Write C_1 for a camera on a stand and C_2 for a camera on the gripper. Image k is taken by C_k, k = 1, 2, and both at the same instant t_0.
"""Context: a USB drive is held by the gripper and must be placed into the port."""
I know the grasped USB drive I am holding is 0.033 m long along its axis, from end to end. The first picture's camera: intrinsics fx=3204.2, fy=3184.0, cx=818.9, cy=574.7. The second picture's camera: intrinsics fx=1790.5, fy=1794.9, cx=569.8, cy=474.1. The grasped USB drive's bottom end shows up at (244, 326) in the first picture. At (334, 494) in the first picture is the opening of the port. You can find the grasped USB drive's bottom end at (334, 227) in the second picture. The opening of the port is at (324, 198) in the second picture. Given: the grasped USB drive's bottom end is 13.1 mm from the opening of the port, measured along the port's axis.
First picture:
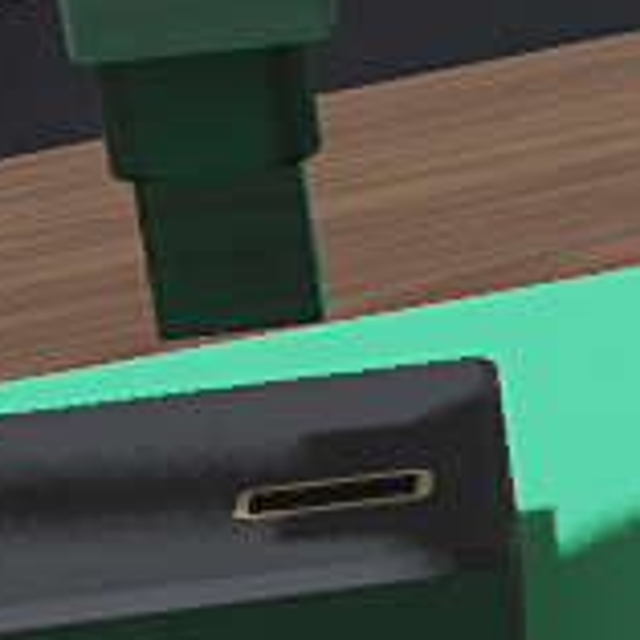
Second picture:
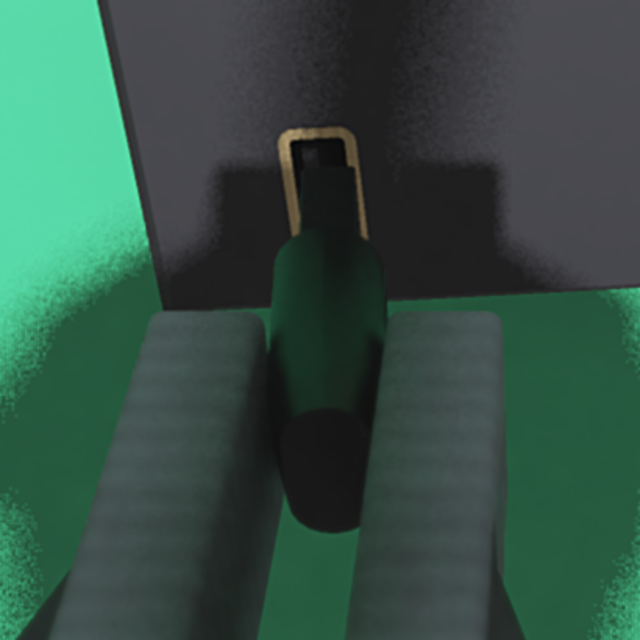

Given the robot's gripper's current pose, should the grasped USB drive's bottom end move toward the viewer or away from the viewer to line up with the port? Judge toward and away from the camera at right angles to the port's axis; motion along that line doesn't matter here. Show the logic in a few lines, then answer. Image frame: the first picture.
The first picture: leading end at (244, 326), port at (334, 494)
The second picture: leading end at (334, 227), port at (324, 198)
Let g be the gap along the axis, d the offset away from the first picture's camera, and s the offset to the right in the first picture
s ≈ -4.5 mm
In the first picture it looks 13.3 mm out along the axis: 0.95 g + 0.31 d = 13.3
In the second picture it looks 1.1 mm across the axis (right is positive): 0.95 d + 0.3 s = 1.1
Solving: g = 13.2 mm, d = 2.6 mm
=> Toward

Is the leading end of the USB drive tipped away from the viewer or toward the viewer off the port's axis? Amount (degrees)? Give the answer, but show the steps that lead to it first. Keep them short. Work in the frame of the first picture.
Leading end at (244, 326)
10 mm back along its center line: (222, 193)
If it were straight, that would be at (222, 194)
The difference has a component of 1.4 px away from the viewer
At about 2.95 px/mm, that's 1.4 / 2.95 = 0.5 mm
Its back end leans asin(0.5 / 10) = 3° that way, so its leading end points toward the viewer
=> Toward, 3 degrees

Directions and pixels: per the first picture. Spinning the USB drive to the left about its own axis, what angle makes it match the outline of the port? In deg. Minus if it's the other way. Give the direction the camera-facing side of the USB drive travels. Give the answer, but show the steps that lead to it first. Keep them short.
Across its leading end, its midline runs from (162, 335) to (325, 316)
Matched to the port, that would run from (162, 336) to (325, 315)
So it's rolled about 2° to the left
=> -2

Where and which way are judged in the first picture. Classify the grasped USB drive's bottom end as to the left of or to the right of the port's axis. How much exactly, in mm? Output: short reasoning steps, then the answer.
Leading end at (244, 326), port at (334, 494)
Gap along the axis ≈ 13.1 mm
Pushed straight in, it lands at (271, 493)
Its miss has a component of 61.5 px to the left
Scale that way ≈ 13.55 px/mm
Offset = 61.5 / 13.55 = 4.5 mm
=> Left, 4.5 mm
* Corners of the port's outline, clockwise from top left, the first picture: (250, 494), (418, 473), (418, 494), (247, 516)
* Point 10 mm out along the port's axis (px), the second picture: (317, 256)
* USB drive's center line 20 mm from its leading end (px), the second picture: (331, 363)
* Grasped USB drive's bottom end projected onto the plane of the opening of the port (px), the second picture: (342, 151)

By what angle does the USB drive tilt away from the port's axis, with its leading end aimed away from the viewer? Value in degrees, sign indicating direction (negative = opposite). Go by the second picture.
1
